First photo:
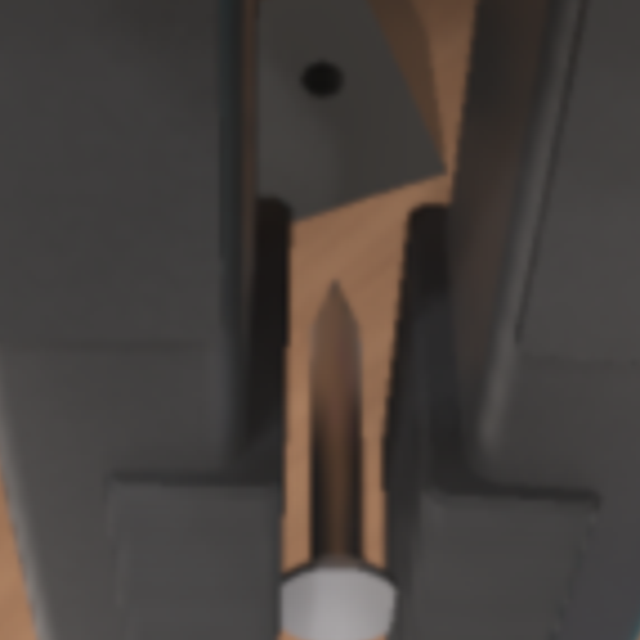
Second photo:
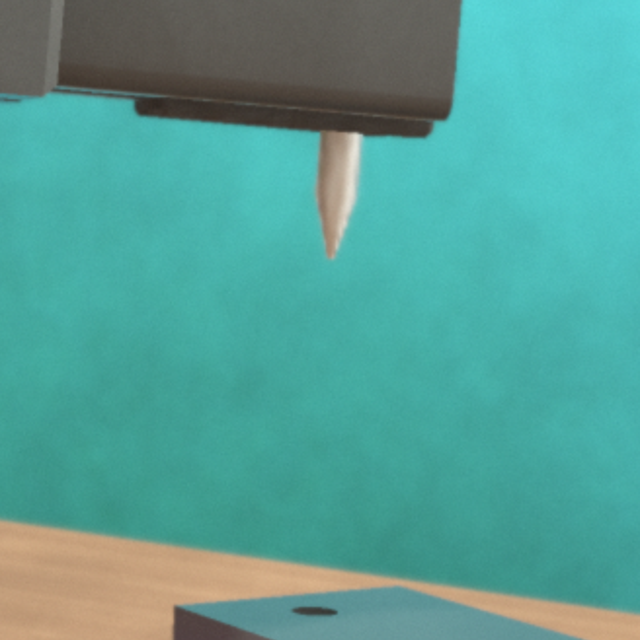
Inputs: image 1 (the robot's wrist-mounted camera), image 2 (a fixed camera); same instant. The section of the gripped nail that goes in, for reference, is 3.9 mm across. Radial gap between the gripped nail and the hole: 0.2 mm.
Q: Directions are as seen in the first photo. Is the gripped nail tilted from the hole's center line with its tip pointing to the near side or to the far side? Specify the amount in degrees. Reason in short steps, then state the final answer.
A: Tip at (335, 282)
30 mm back along its center line: (336, 581)
If it were straight, that would be at (341, 570)
The difference has a component of 10.7 px to the far side
At about 9.49 px/mm, that's 10.7 / 9.49 = 1.1 mm
Its back end leans asin(1.1 / 30) = 2° that way, so its tip points to the near side
=> 2° to the near side
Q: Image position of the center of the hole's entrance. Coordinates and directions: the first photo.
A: (322, 79)
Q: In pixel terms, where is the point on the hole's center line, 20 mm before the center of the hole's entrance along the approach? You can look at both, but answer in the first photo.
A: (325, 195)
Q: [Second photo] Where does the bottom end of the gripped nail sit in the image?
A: (330, 258)
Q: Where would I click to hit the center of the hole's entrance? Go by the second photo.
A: (314, 611)
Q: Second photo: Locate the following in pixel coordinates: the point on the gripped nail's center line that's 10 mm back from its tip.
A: (340, 150)
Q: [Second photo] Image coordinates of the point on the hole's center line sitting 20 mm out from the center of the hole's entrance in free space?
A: (325, 393)
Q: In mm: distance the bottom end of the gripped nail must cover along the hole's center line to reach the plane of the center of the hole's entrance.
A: 32.3 mm
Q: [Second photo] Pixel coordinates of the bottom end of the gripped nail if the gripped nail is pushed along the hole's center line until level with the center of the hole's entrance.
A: (313, 610)
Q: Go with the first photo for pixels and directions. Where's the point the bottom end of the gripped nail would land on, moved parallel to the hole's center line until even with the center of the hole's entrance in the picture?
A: (329, 80)
